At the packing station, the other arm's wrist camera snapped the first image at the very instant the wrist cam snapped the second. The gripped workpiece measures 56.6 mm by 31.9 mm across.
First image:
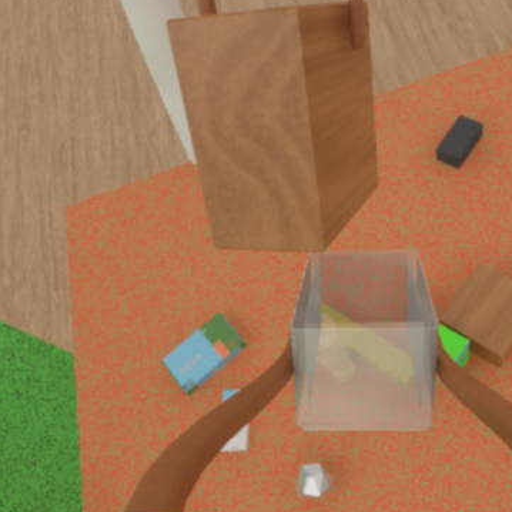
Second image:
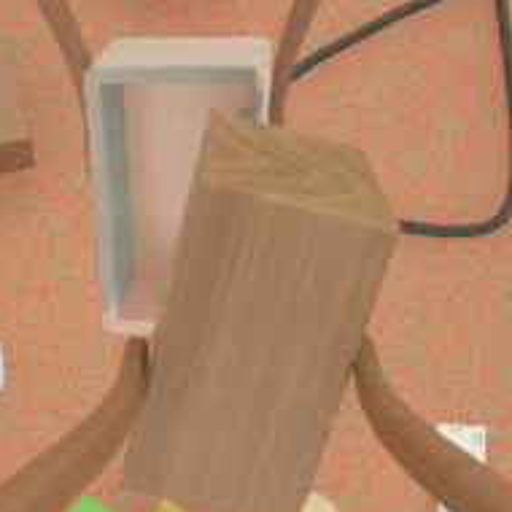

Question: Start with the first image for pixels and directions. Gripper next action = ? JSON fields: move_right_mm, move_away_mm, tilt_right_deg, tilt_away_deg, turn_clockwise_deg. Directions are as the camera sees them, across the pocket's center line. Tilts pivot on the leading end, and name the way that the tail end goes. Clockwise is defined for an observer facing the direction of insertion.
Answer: {"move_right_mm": 17.4, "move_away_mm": -4.1, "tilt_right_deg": 4, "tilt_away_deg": 3, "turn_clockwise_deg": -16}
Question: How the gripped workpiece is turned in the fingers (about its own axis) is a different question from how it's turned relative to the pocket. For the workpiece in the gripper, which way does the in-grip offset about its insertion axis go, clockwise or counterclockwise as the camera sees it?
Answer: clockwise
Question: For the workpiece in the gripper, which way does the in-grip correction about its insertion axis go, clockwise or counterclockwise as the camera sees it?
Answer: counterclockwise
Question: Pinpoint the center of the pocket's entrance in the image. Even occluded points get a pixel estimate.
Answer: x=363, y=282
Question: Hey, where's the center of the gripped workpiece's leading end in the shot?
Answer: x=305, y=215
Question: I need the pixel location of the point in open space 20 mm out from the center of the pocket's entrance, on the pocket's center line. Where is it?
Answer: x=363, y=221
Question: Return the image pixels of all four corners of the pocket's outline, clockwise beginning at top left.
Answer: x=318, y=253, x=408, y=252, x=424, y=322, x=303, y=323
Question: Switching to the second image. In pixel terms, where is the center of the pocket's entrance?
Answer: x=178, y=209
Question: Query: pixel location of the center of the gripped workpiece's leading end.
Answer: x=249, y=258
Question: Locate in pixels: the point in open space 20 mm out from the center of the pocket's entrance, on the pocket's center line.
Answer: x=167, y=241
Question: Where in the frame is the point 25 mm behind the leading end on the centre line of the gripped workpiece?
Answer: x=250, y=300
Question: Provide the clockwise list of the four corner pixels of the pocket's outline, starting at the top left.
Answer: x=99, y=84, x=248, y=83, x=249, y=323, x=116, y=320
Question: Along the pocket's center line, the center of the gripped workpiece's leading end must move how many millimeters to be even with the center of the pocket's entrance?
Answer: 21.2 mm
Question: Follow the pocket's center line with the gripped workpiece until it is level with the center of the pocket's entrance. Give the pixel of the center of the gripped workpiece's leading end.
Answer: x=254, y=223
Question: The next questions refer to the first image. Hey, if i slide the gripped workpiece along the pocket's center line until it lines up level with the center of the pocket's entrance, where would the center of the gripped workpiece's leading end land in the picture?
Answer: x=309, y=279
